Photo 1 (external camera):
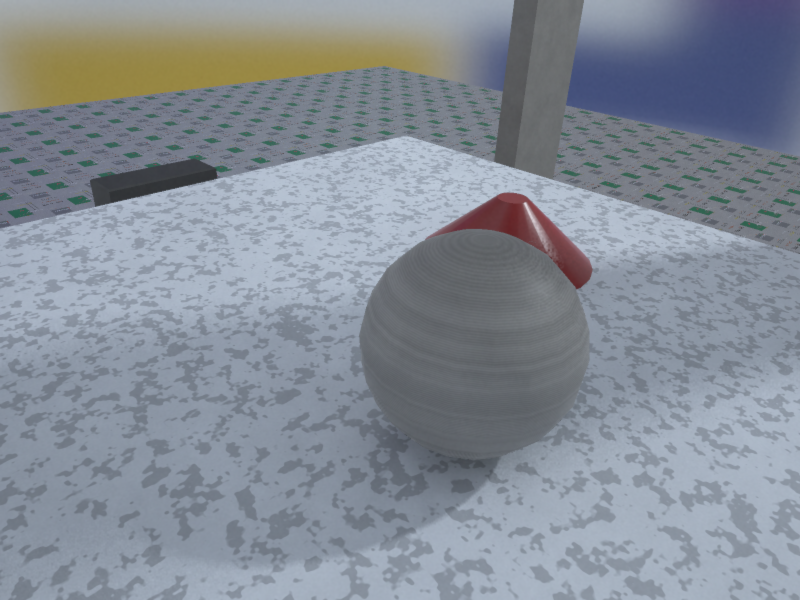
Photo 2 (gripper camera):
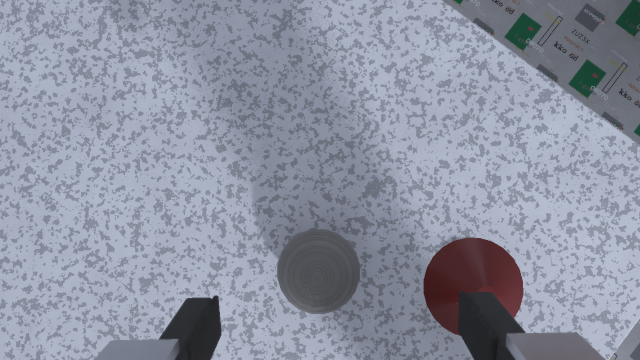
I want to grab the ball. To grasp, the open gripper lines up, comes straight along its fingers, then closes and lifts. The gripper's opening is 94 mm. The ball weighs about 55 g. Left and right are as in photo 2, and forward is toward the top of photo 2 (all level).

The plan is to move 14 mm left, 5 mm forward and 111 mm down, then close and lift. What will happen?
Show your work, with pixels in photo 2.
Open fingertips: [243, 262] and [384, 259]
Their height above the table: 32 mm
Way in: clear.
The fingers overlap it by 26 mm from their tips.
Width at the pads: 54 mm
Once gripped, the pads press on it about 10° from head-on.
Weight: about 55 g
Center of mass: [318, 270]
The pads can hold that.
Answer: It's held firmly, and lifts cleanly.

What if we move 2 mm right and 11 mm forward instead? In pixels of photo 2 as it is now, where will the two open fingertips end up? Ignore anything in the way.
[224, 287] and [462, 283]

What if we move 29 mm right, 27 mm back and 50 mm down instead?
[300, 341] and [484, 338]

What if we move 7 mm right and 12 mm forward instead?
[238, 284] and [476, 279]
